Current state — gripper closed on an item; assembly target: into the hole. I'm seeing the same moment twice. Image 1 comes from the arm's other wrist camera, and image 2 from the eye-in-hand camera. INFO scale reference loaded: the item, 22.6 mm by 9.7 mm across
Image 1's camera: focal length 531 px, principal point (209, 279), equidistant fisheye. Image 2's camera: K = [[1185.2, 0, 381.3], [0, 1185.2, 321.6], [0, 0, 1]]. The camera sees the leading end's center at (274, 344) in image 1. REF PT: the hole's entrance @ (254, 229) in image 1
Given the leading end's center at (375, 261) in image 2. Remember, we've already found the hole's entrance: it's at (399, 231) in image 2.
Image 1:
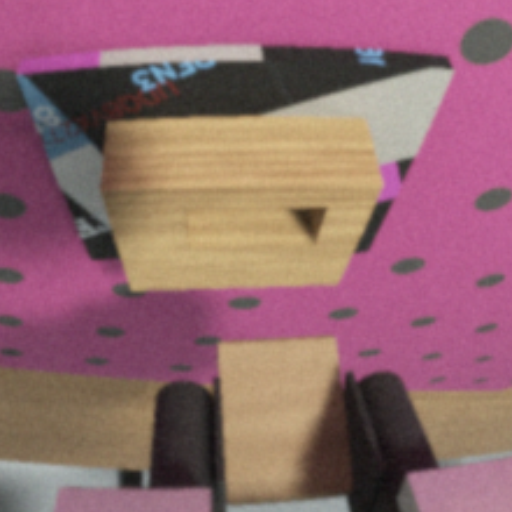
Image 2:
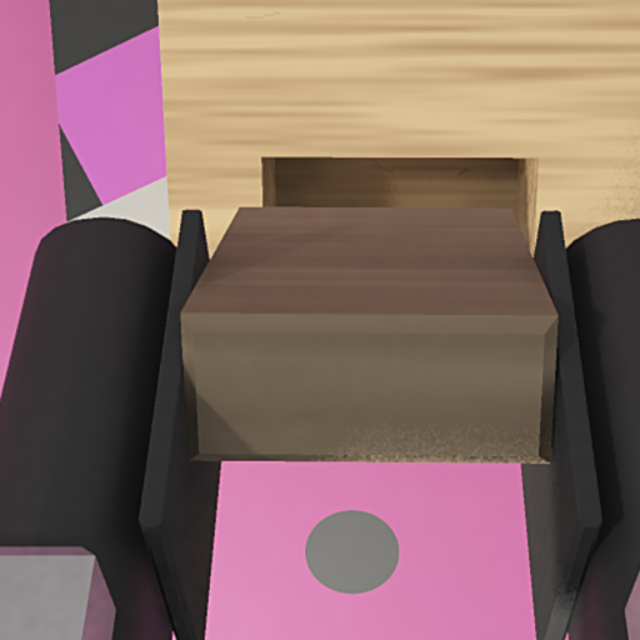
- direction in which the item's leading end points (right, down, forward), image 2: [0.01, -0.31, 0.95]
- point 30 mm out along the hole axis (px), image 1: (264, 366)
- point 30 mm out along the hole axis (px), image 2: (407, 319)
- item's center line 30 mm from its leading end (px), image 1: (287, 497)
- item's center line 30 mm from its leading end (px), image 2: (369, 389)
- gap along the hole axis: 25 mm
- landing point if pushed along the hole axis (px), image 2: (374, 199)
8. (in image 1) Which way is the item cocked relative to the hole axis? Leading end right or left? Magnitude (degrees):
left, 1°
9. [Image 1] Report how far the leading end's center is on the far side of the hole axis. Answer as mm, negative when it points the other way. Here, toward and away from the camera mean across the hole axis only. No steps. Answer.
4
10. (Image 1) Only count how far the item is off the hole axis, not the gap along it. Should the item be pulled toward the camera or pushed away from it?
pulled
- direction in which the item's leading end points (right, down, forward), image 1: [-0.04, -0.90, 0.44]
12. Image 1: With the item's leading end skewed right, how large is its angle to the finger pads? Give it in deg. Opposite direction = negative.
-1
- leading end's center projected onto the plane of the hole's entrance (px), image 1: (265, 237)
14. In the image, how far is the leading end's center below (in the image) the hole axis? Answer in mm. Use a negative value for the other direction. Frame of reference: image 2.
-4
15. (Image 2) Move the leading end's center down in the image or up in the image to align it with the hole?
down
